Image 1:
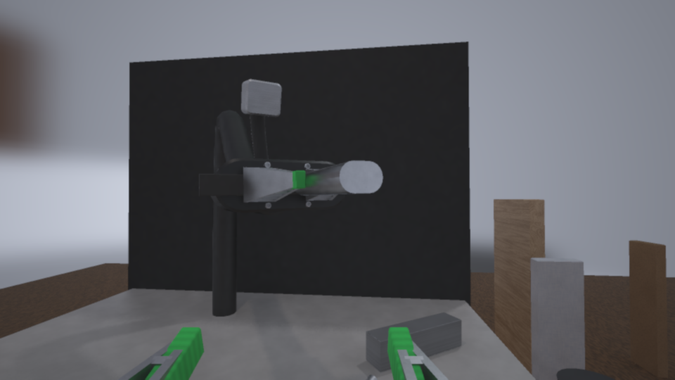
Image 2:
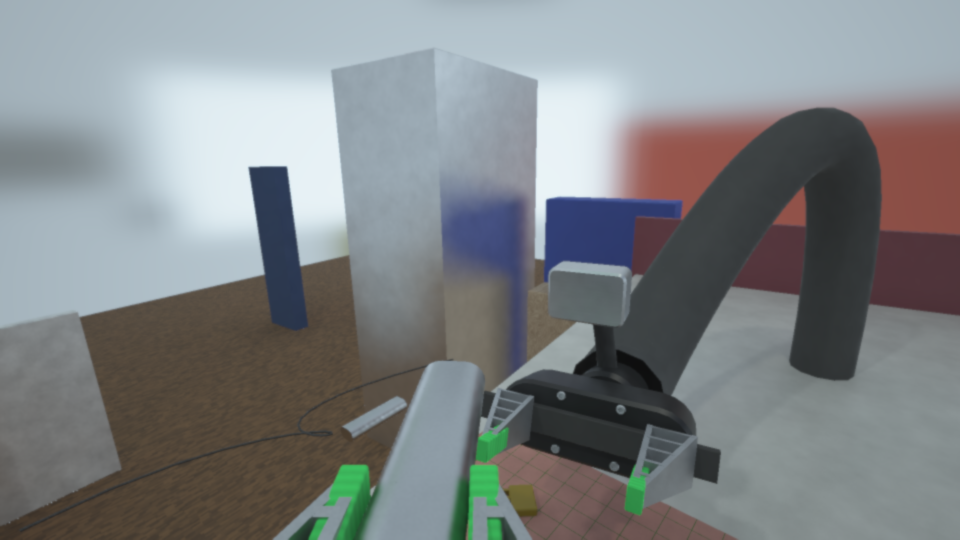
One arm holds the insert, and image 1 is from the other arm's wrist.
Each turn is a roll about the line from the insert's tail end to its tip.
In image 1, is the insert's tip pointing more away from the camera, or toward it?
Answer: toward
